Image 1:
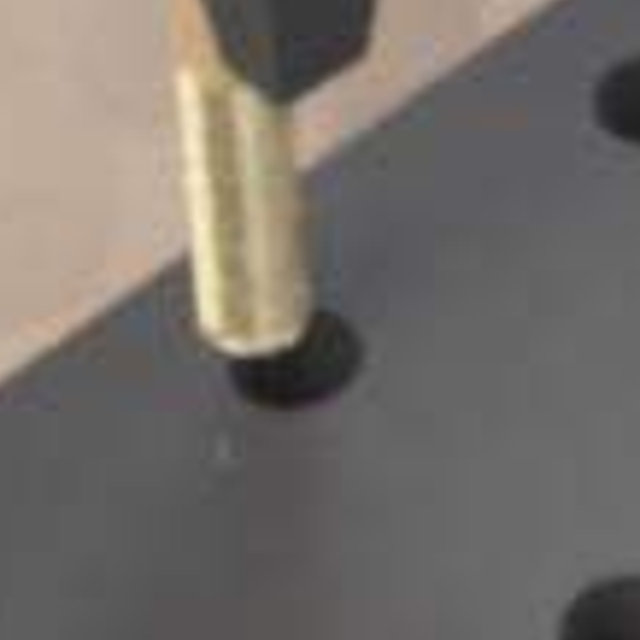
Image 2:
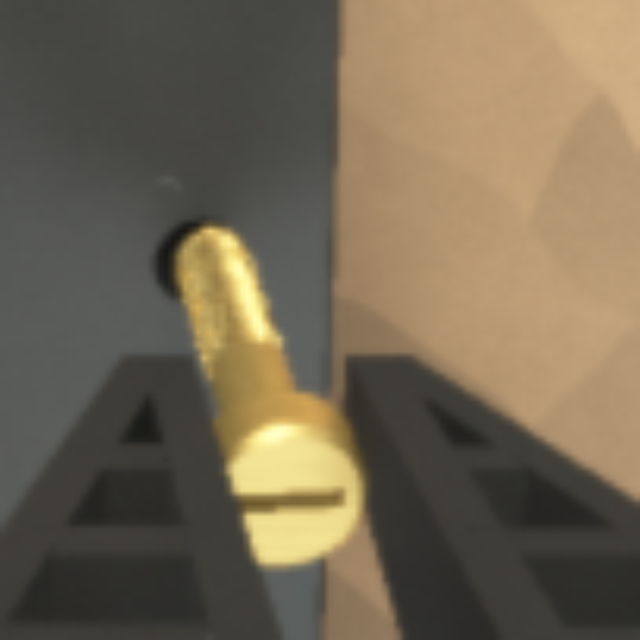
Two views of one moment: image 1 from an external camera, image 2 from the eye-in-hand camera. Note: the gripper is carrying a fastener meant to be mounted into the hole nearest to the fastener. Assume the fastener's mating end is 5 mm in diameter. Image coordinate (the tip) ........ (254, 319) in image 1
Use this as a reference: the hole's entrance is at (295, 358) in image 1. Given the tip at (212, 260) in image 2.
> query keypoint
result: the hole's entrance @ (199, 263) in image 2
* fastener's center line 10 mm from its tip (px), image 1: (240, 145)
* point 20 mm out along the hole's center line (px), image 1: (233, 47)
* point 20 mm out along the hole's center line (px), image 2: (227, 372)
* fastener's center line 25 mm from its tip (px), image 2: (274, 457)
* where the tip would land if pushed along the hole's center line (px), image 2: (208, 245)
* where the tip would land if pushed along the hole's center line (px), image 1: (264, 367)

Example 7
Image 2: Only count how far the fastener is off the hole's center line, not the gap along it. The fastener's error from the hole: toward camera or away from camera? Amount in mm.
Toward camera, 1 mm.

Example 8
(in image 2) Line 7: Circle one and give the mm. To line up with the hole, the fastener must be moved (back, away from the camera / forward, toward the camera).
Back, away from the camera, 1 mm

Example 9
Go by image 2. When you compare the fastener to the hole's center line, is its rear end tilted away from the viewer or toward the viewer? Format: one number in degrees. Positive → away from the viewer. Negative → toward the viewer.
8

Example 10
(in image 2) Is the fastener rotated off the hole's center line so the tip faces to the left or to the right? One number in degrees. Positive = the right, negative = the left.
-1

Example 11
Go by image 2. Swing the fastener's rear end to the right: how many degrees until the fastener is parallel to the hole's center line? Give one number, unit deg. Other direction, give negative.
-1

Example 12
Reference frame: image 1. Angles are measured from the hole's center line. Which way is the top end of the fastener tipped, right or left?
It's tipped right.

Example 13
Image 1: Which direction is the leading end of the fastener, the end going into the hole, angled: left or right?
left
